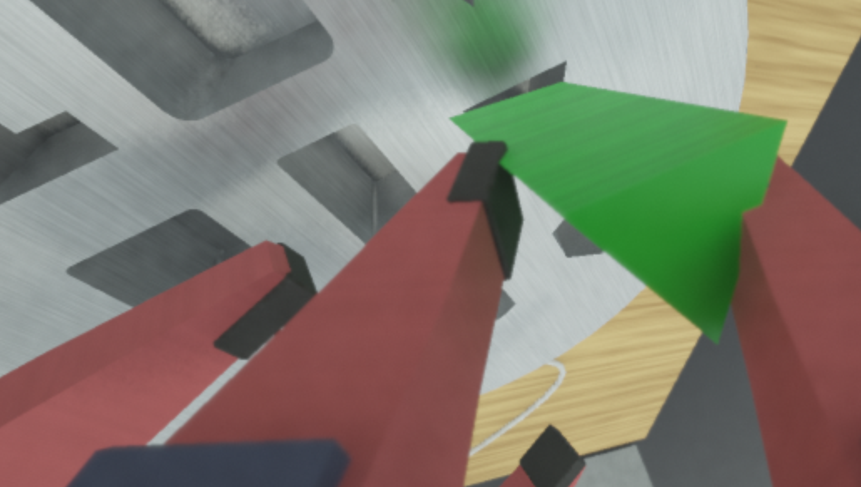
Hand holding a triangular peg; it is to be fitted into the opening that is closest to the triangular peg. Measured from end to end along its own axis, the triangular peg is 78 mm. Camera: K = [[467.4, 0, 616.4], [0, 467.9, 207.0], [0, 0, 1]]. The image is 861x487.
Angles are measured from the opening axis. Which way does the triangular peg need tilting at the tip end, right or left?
Right

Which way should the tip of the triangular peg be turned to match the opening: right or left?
Right

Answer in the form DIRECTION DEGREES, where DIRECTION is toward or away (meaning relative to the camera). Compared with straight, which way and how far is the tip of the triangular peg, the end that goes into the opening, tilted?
away 17

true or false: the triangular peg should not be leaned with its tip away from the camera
true

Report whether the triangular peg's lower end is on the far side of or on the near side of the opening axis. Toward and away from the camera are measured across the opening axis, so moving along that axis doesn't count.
near side

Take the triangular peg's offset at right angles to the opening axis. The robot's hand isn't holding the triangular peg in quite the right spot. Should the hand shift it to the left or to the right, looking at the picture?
It should shift it to the right.

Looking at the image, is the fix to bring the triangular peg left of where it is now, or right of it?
The fix is to bring it right.

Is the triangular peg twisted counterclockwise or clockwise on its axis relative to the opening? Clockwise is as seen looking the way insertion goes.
clockwise

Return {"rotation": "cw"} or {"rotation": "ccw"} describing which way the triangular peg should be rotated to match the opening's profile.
{"rotation": "ccw"}
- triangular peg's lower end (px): (518, 132)
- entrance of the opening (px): (528, 112)
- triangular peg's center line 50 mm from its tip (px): (599, 177)
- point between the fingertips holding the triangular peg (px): (609, 178)
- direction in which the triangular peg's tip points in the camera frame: [-0.45, -0.29, 0.84]
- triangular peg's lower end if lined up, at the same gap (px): (543, 141)
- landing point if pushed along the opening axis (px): (506, 103)
